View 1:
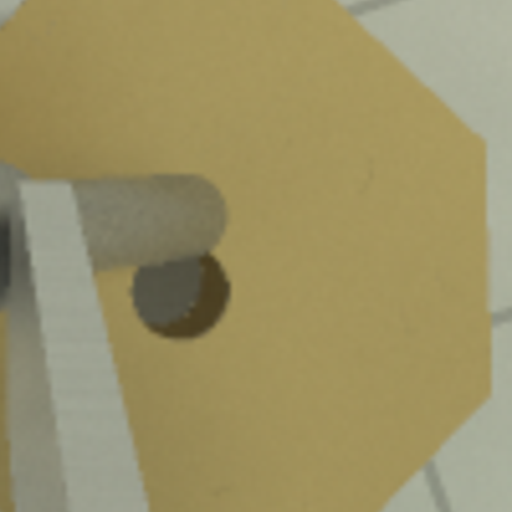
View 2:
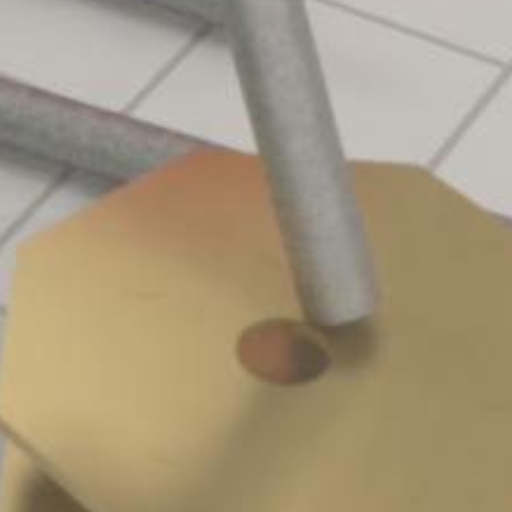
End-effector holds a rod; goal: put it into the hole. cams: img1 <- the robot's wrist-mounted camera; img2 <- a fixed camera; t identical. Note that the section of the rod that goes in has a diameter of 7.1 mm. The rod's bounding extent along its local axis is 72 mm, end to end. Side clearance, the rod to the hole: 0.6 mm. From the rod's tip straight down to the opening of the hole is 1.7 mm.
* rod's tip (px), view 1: (186,215)
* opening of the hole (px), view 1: (180,291)
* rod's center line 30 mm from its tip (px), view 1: (52,229)
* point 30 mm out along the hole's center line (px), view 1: (238,322)
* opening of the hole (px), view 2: (283,351)
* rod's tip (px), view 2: (342,306)
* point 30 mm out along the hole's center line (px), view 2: (306,72)
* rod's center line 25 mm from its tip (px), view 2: (269,36)
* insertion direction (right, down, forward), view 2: [0.00, 0.82, 0.57]
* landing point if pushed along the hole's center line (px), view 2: (341,321)
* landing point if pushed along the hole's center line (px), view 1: (183,215)

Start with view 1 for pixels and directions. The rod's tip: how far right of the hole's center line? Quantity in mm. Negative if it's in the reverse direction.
0

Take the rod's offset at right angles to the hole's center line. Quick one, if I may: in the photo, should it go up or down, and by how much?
Down, 6 mm

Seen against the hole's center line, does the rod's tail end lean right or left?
left
